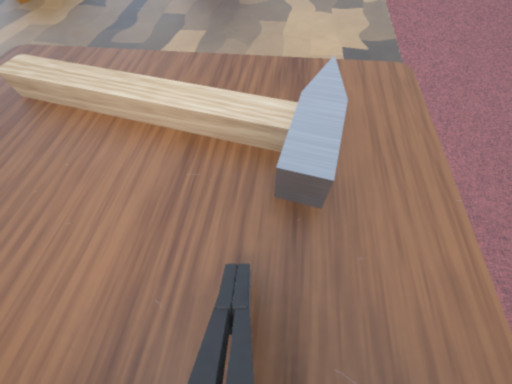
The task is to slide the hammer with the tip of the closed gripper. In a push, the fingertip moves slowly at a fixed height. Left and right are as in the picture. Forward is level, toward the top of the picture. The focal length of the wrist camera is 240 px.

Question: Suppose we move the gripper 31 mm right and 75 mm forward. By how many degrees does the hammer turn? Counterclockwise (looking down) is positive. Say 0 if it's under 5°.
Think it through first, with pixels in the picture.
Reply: The push goes from (238, 275) to (295, 144).
In the picture, it goes mostly up.
The center of mass is at (290, 127). Projected to the push's height, it's at (289, 131).
The push's line passes right of the center of mass.
Pushing up, right of the center of mass, turns it counterclockwise.
Answer: 12
